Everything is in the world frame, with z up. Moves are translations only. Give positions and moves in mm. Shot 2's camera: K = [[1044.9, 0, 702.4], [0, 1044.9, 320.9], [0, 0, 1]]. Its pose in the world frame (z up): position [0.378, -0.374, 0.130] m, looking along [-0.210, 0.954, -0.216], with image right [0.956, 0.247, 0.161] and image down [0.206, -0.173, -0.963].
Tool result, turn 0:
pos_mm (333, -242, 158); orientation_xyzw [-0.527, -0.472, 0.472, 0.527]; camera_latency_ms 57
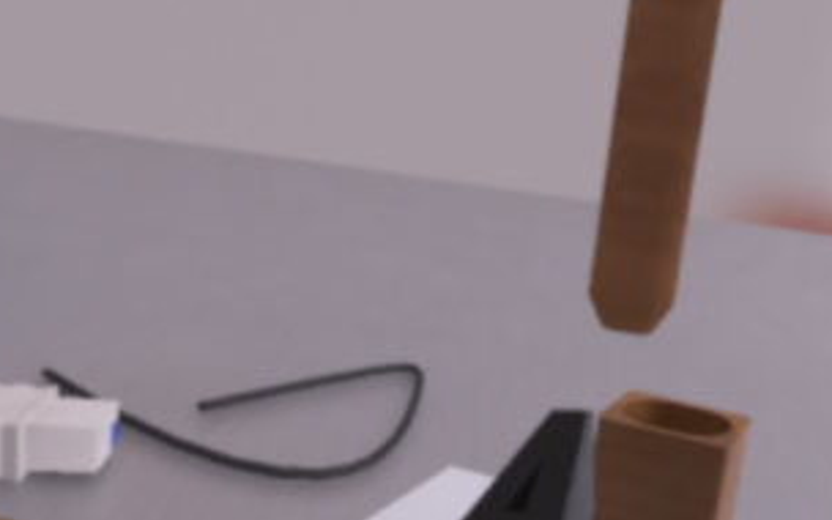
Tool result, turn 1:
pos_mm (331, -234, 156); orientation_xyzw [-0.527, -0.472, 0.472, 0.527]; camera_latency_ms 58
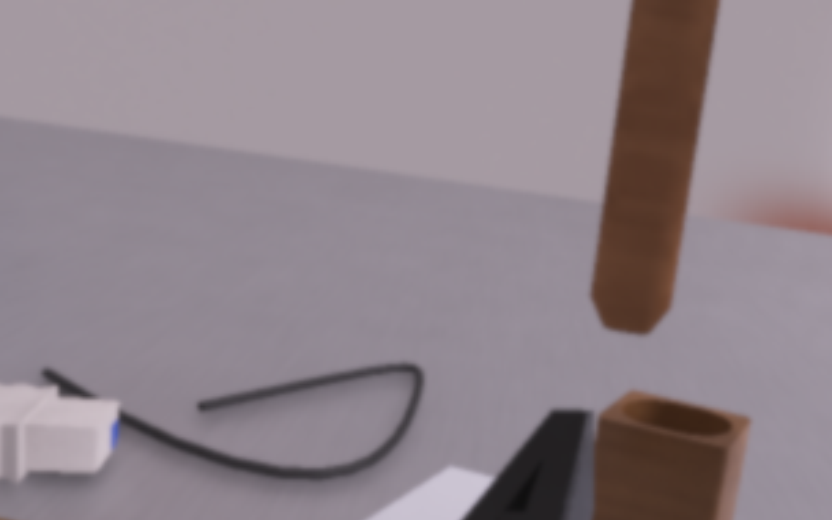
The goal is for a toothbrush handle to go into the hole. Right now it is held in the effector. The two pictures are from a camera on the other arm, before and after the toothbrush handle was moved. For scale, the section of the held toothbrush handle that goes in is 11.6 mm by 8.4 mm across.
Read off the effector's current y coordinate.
-234 mm
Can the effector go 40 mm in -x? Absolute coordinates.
(291, -234, 156)
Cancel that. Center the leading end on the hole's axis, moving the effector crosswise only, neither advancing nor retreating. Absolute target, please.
(341, -236, 156)
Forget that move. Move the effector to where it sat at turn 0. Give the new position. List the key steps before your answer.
Now at (331, -234, 156)
Move by (2, -8, 2)
x: 331 + 2 = 333
y: -234 - 8 = -242
z: 156 + 2 = 158
=> (333, -242, 158)
